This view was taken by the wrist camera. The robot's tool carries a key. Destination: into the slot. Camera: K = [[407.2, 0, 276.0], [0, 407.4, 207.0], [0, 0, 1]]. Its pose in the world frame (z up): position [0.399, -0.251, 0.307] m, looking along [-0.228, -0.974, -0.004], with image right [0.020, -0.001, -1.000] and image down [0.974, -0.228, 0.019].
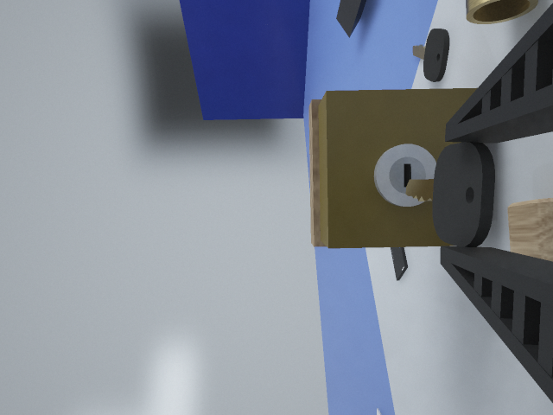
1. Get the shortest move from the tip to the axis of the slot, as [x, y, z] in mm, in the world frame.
[-5.7, 1.5, -3.6]

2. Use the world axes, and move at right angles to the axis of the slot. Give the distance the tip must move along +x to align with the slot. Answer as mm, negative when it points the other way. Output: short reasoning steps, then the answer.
Move toward the bottom of the picture ≈ -5.7 mm, along [0.96, -0.26, -0.06]
Move to the far side ≈ 3.9 mm, along [-0.06, 0.02, -1.00]
x: -5.7 × 0.96 + 3.9 × -0.06 = -5.7 mm
=> -5.7

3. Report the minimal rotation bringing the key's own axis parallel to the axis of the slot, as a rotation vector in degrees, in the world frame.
[2, 0, 2]

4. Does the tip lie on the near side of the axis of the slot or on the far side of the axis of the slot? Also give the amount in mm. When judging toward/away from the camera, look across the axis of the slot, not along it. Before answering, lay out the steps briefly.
Tip at [408, 190], slot at [407, 175]
Gap along the axis ≈ 12.1 mm
Pushed straight in, it lands at [398, 191]
Its miss has a component of 10.4 px to the near side
Scale that way ≈ 2.63 px/mm
Offset = 10.4 / 2.63 = 4.0 mm
=> near side, 4.0 mm

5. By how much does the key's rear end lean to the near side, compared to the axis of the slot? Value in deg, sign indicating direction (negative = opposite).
-2

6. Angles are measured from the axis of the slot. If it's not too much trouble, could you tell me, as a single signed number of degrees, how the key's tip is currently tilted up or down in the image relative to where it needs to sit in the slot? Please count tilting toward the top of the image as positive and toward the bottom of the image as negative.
+2°

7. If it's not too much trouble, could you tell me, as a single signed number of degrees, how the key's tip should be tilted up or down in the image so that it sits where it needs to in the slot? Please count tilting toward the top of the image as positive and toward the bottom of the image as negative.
-2°

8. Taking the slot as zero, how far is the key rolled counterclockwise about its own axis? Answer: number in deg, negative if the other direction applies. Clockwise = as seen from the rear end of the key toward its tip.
-3

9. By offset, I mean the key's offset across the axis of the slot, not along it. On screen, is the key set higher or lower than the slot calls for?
lower

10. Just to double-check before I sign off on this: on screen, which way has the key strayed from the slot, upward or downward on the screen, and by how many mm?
Downward, 5.7 mm
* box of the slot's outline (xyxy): [403, 163, 411, 187]
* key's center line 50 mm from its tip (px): [487, 196]
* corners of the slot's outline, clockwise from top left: [403, 163], [411, 163], [411, 186], [404, 187]
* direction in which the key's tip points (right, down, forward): [-0.04, -0.06, 1.00]
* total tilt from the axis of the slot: 2°
